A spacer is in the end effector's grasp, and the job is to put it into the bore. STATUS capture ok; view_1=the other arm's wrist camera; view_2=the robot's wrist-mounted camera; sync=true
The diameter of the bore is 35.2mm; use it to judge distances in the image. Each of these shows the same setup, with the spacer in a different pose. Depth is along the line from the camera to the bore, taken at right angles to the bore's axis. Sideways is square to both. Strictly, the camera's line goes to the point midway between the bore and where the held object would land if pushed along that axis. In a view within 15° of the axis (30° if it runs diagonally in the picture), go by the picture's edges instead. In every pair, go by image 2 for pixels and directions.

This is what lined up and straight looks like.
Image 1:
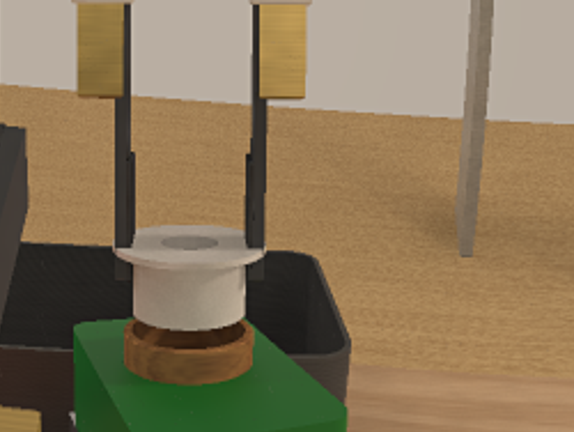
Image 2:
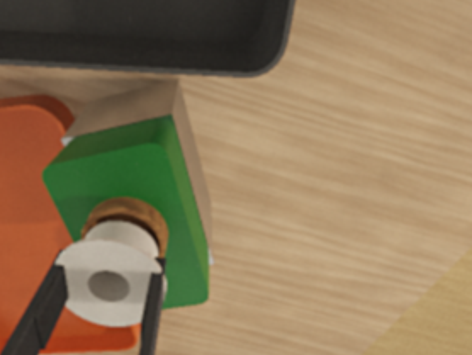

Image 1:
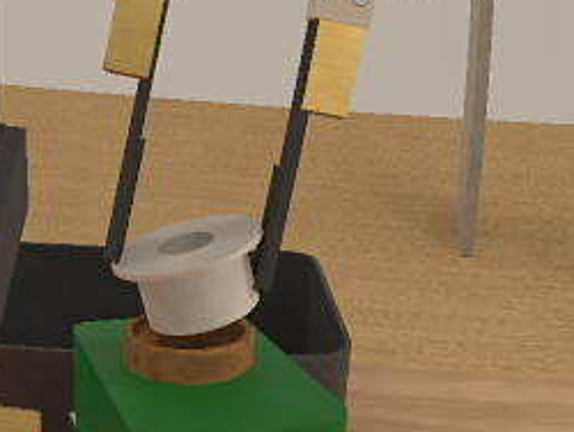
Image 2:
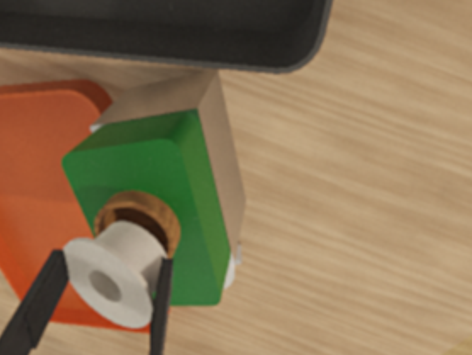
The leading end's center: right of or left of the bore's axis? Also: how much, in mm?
4.8 mm right
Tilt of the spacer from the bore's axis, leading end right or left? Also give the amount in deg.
12° right
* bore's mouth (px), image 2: [133, 238]
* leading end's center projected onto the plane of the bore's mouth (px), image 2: [142, 243]
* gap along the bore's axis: 7.3 mm
